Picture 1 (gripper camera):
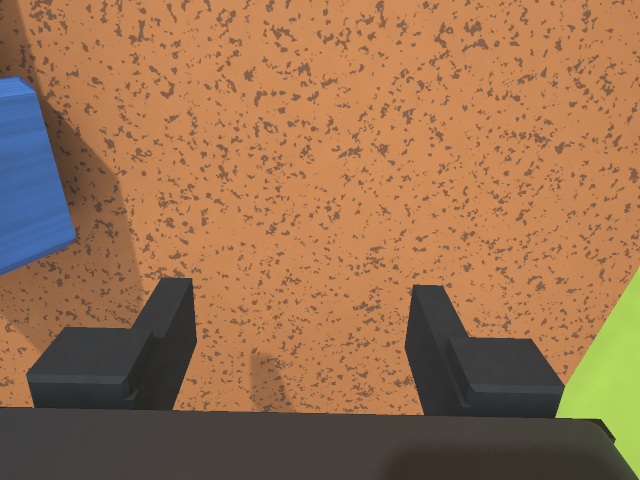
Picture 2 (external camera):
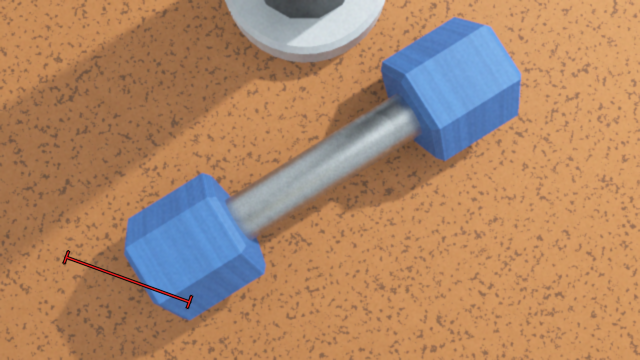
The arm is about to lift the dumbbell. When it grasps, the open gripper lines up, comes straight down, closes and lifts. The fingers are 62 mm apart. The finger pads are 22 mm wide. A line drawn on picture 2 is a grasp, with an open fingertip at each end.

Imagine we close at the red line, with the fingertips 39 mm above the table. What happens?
A finger hits the dumbbell on the way in.
